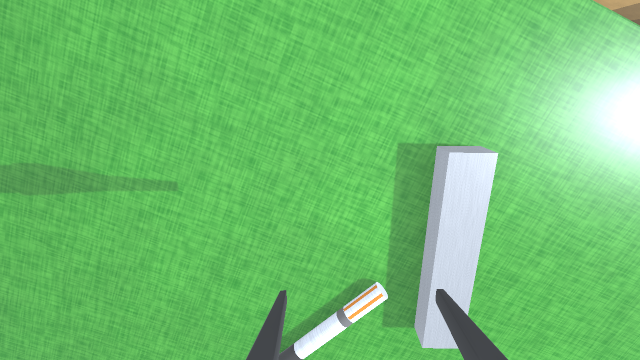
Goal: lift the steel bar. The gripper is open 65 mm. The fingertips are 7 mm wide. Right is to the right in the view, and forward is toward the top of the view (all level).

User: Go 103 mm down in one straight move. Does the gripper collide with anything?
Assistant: No.
